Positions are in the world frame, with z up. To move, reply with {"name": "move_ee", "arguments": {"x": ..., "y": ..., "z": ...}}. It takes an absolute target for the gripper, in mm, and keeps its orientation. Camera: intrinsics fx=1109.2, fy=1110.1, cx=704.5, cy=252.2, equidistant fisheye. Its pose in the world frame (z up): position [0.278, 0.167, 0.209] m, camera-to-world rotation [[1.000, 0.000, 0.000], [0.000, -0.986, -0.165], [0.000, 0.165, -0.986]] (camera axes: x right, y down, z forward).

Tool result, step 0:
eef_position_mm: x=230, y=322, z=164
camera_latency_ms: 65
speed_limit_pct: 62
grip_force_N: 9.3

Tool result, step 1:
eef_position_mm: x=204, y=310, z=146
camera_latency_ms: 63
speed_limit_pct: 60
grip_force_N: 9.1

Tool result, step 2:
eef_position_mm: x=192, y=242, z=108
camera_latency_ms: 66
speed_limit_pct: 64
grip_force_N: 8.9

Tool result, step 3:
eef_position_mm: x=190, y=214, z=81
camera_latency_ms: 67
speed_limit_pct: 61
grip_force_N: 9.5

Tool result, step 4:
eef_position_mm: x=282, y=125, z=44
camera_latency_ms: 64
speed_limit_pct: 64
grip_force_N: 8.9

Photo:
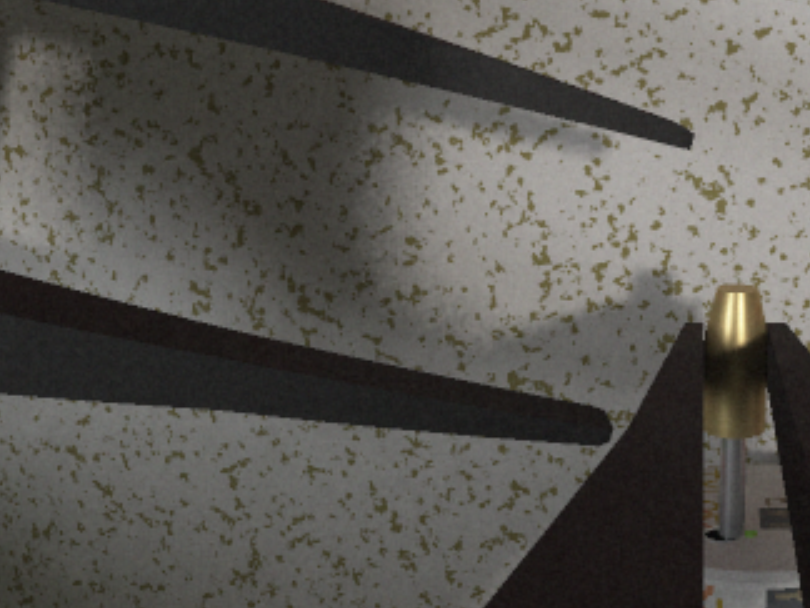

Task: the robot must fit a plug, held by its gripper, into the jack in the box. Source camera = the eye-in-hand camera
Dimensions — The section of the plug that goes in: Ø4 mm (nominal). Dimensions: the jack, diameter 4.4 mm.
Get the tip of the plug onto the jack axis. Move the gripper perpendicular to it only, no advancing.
{"name": "move_ee", "arguments": {"x": 280, "y": 125, "z": 43}}
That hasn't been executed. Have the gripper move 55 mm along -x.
{"name": "move_ee", "arguments": {"x": 227, "y": 125, "z": 44}}
